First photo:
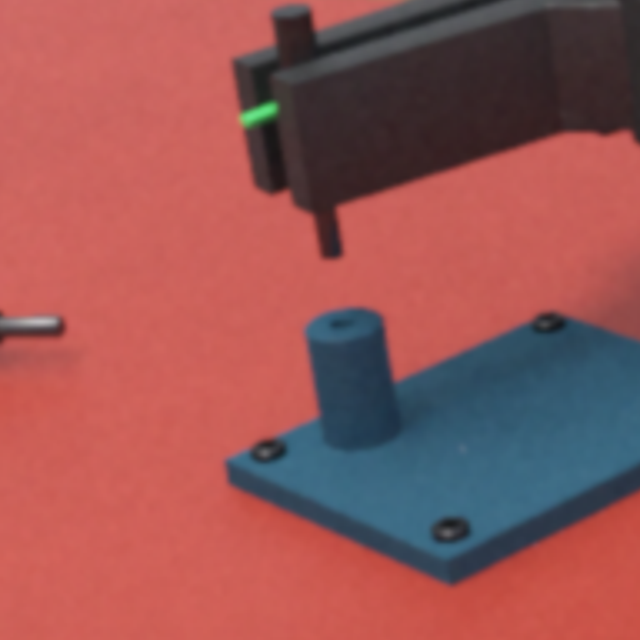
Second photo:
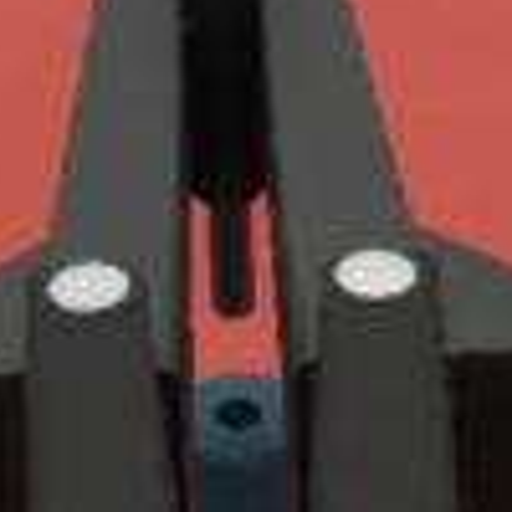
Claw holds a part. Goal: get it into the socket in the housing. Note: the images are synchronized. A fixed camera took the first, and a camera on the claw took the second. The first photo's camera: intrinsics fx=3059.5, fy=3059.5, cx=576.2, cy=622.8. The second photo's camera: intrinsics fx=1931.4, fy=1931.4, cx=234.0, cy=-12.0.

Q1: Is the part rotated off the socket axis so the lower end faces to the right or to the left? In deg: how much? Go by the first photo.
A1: 0°
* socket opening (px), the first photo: [343, 322]
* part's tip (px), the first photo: [332, 255]
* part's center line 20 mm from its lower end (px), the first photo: [312, 137]
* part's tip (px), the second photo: [233, 307]
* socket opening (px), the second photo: [238, 412]
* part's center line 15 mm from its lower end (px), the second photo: [227, 160]
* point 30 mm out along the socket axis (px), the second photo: [225, 125]
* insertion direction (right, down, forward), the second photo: [0.04, 0.90, 0.43]
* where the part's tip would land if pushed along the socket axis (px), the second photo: [238, 412]
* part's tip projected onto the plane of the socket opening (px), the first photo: [343, 322]
